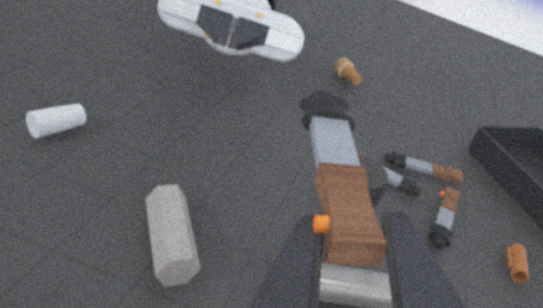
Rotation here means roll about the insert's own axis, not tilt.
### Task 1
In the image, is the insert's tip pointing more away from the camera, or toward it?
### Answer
away

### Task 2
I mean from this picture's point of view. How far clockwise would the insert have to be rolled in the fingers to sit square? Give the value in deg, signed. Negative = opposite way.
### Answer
-15.5

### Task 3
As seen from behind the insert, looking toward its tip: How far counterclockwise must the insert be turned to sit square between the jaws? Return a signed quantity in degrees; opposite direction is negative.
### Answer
15.5

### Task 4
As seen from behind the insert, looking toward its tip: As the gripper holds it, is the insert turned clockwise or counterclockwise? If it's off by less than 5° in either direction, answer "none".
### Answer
clockwise
